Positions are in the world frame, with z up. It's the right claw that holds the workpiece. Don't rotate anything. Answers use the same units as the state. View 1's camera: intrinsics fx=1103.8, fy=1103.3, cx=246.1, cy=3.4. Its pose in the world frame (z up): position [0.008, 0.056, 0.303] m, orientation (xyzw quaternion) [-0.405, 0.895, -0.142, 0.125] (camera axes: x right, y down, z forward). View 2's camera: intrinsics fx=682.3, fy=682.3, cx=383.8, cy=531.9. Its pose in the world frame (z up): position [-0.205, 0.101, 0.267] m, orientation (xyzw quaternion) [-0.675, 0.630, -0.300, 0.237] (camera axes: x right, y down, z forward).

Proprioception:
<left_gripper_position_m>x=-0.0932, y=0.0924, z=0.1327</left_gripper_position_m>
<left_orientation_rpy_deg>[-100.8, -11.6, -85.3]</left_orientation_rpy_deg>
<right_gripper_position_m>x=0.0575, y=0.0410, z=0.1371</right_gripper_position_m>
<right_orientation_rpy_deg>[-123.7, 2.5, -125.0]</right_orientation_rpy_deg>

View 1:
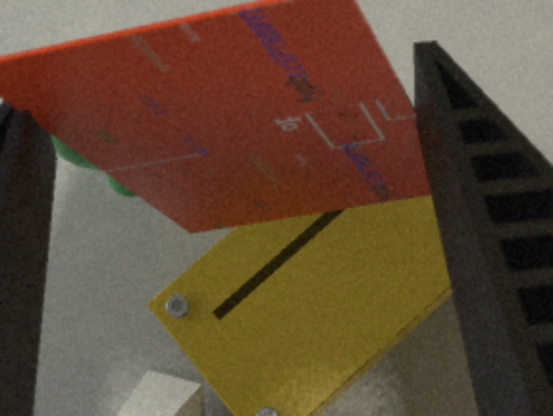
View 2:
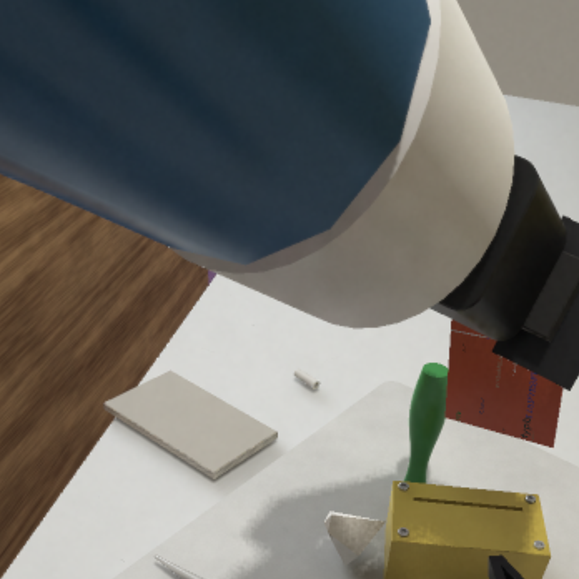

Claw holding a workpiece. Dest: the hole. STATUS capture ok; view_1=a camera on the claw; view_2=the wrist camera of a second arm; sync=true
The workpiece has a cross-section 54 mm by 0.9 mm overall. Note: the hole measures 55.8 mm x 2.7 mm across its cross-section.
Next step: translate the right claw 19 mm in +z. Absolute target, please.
x=0.0575, y=0.0410, z=0.1561
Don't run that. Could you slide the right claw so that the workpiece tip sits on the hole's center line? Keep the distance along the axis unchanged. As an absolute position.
x=0.0634, y=0.0437, z=0.1371
